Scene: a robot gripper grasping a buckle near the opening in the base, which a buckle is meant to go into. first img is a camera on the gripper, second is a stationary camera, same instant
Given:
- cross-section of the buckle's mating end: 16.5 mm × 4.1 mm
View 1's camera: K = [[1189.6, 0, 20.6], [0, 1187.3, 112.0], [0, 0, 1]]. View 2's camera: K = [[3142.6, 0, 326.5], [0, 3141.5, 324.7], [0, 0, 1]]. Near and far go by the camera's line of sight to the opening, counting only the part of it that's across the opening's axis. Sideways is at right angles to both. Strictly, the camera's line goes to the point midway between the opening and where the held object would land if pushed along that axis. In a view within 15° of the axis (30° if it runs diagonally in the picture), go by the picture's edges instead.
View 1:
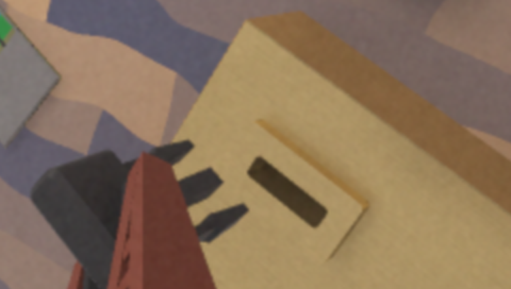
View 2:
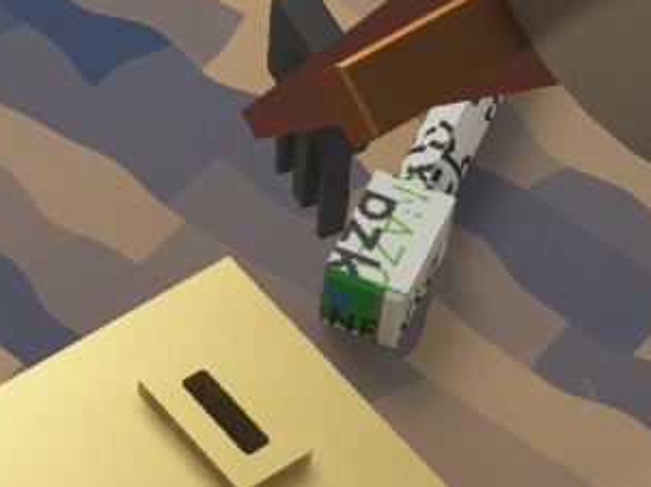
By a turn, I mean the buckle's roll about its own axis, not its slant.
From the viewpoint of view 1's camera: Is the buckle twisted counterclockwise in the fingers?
no
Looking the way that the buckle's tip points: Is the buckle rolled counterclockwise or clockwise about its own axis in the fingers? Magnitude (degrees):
11° clockwise
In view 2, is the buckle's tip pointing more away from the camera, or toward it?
away
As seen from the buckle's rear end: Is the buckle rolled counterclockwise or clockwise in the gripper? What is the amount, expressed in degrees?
11° clockwise
